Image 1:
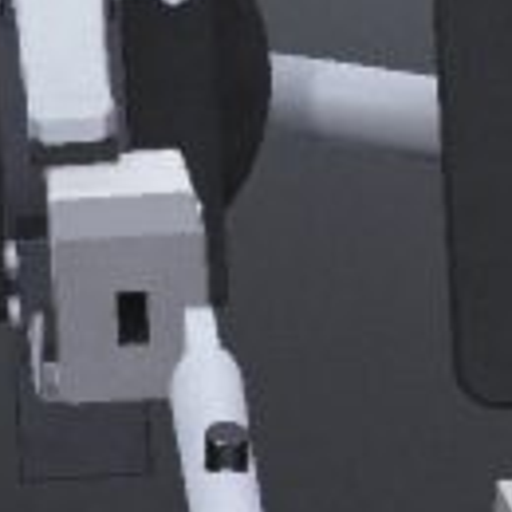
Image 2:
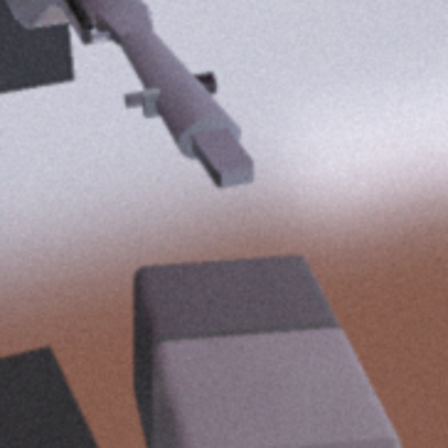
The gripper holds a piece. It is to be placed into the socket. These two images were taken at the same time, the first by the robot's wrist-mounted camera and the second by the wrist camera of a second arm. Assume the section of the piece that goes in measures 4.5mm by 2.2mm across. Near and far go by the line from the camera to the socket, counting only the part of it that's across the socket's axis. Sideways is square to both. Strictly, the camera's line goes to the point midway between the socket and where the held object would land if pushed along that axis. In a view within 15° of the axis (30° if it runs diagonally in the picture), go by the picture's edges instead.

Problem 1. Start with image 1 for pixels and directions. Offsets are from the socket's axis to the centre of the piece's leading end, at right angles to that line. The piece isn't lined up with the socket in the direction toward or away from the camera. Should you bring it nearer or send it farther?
Farther
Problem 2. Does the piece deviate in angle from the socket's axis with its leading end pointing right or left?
right
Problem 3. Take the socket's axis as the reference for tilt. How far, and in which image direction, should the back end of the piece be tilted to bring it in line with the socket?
2° to the right
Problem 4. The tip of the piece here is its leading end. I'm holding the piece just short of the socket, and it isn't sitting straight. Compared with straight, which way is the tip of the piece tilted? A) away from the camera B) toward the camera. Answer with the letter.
B
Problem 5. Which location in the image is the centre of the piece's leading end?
[196, 330]
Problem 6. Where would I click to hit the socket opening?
[132, 318]
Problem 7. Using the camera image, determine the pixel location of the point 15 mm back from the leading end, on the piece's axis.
[212, 432]
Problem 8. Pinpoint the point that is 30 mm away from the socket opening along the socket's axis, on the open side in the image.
[158, 472]
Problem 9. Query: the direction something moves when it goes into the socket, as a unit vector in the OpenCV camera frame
[0.00, -0.17, 0.99]
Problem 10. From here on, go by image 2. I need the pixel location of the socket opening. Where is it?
[218, 322]
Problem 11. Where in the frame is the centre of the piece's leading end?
[237, 177]
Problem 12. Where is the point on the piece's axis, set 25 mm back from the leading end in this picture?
[171, 85]
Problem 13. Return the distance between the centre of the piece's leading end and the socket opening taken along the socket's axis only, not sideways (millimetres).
19
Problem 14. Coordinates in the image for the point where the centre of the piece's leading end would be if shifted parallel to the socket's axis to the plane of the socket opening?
[284, 279]
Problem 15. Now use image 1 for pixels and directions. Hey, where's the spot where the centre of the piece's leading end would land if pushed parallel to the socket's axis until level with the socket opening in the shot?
[176, 249]
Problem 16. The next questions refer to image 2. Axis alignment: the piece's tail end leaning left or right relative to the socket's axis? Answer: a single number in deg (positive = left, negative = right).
6
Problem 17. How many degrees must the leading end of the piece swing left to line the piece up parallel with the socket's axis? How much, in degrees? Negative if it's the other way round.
6
